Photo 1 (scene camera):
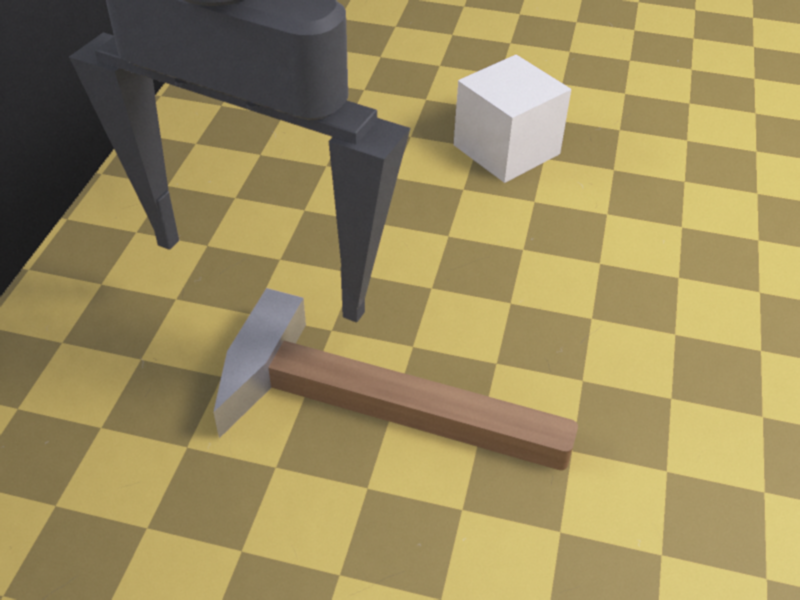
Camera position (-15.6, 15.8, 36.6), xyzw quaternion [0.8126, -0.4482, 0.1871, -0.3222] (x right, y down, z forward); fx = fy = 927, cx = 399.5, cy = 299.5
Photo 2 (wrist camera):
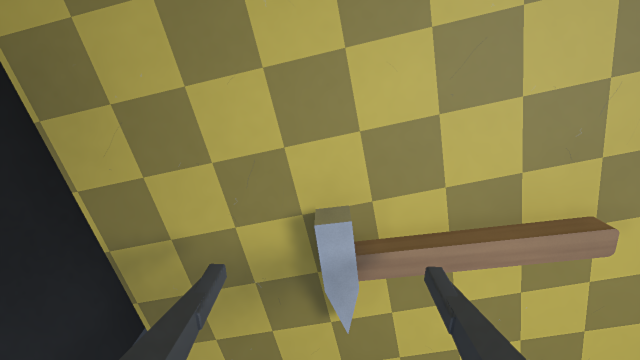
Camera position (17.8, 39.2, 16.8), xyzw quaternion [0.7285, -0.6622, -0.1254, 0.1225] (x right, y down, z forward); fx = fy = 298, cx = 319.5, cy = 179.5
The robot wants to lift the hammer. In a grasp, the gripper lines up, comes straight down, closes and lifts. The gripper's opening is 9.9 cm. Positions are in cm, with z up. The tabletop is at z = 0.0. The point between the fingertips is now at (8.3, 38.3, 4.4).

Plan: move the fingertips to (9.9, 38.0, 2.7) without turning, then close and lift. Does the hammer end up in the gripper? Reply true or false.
false

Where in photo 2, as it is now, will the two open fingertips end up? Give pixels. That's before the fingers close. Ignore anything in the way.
(241, 228) and (427, 231)

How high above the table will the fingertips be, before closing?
2.7 cm
